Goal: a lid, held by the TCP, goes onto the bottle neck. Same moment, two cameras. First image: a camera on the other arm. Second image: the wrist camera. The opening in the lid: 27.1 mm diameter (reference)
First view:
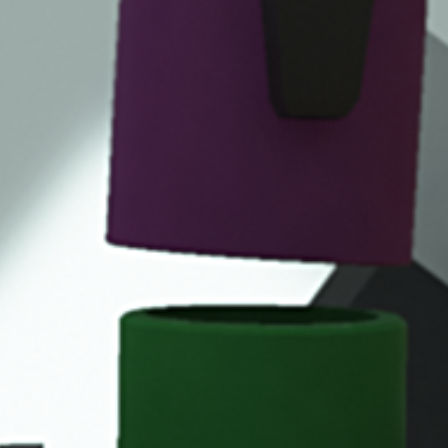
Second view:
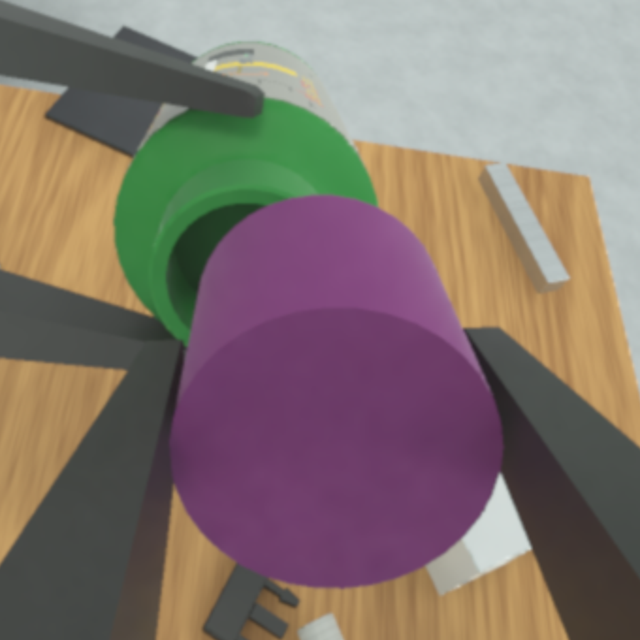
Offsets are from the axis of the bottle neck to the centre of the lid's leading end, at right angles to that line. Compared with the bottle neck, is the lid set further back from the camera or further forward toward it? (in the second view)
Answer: Further back

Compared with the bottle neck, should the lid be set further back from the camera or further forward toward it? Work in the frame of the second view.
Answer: Further forward

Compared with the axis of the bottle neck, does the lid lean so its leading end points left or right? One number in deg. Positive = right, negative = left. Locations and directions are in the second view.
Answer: 2

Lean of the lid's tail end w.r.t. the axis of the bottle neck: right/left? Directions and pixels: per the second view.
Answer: Left

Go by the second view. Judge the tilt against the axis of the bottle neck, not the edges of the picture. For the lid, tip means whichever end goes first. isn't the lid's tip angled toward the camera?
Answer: yes

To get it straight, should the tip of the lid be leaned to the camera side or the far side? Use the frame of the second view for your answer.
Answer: Lean it 2° to the far side.
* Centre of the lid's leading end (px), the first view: (256, 253)
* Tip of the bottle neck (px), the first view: (260, 313)
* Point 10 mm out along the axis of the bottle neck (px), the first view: (262, 203)
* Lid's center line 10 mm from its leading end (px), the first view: (262, 154)
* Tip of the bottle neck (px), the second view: (246, 279)
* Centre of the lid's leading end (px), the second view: (319, 307)
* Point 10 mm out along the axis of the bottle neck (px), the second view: (245, 313)
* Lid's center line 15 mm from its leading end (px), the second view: (326, 375)
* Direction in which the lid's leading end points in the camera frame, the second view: [0.01, -0.29, 0.96]
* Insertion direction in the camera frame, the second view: [-0.02, -0.25, 0.97]
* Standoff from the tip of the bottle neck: 5.2 mm
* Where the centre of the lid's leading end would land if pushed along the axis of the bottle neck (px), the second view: (316, 290)
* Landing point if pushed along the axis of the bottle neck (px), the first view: (255, 305)

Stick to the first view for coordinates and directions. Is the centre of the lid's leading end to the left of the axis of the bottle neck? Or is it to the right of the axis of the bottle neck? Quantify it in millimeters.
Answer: 0.5 mm left
